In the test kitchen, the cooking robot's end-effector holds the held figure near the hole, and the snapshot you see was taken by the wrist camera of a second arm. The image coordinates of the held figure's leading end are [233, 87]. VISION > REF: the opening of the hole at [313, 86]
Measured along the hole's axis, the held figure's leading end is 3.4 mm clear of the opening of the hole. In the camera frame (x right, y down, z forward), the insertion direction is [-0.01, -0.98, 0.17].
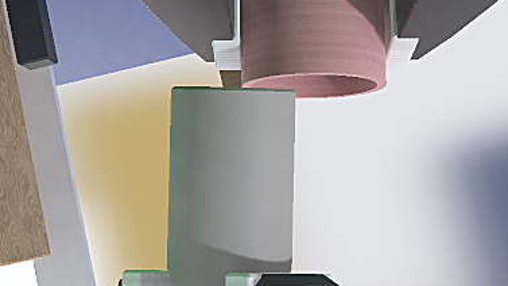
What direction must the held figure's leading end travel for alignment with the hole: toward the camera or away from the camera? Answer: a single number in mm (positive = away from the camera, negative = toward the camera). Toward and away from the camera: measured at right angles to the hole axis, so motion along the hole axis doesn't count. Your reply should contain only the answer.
19.0

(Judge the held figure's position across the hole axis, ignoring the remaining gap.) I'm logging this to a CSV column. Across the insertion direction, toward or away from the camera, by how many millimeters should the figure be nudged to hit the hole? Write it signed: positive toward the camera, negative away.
-19.0

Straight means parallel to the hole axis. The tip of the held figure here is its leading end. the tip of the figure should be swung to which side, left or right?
left

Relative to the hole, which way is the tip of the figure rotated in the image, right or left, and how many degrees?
Right, 2 degrees

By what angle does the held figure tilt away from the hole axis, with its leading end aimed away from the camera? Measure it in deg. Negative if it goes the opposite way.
-9

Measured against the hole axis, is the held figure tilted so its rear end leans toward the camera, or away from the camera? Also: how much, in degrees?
away, 9°

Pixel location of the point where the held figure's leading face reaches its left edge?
[174, 86]

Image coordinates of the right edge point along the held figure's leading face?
[292, 89]

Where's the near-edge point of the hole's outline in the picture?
[316, 74]

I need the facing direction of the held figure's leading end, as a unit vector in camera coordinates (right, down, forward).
[0.02, -1.00, 0.01]

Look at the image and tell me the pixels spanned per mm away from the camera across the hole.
0.9

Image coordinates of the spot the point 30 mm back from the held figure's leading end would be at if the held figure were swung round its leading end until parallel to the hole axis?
[234, 269]
